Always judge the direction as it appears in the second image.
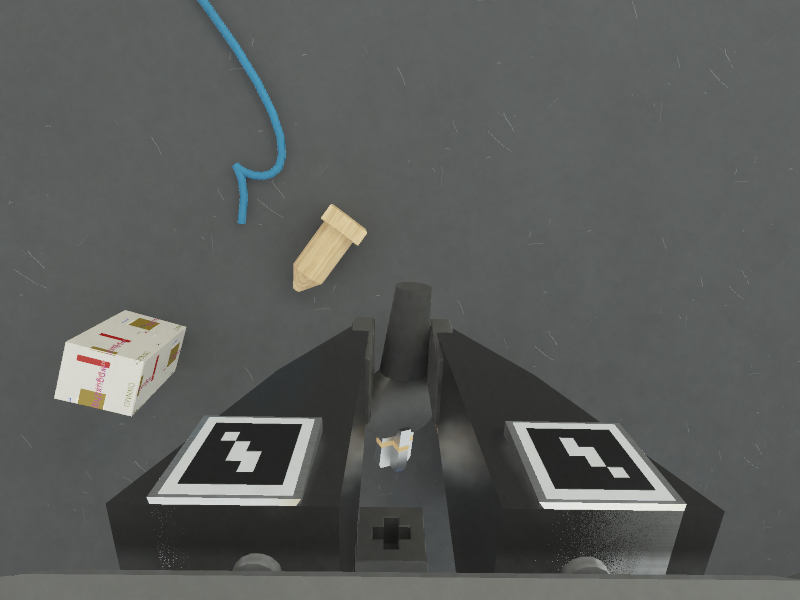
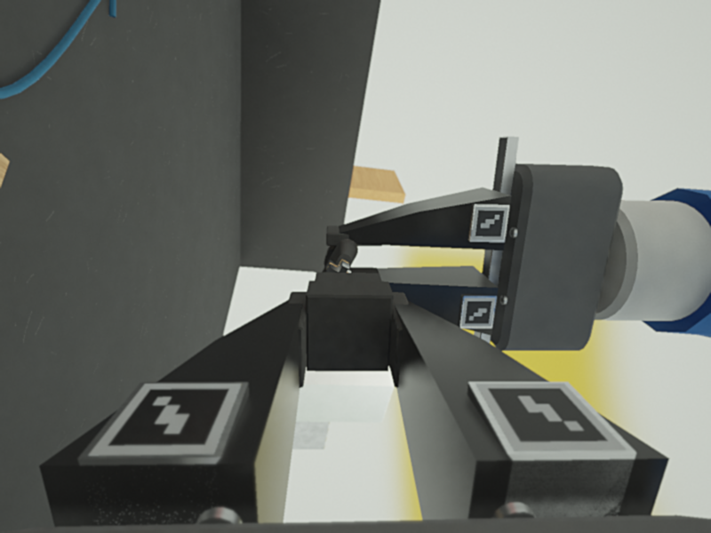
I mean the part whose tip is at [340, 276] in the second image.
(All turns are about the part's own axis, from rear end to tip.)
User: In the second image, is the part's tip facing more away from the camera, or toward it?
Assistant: Toward

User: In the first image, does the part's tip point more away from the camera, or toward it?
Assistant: Away

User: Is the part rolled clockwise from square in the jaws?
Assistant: Yes
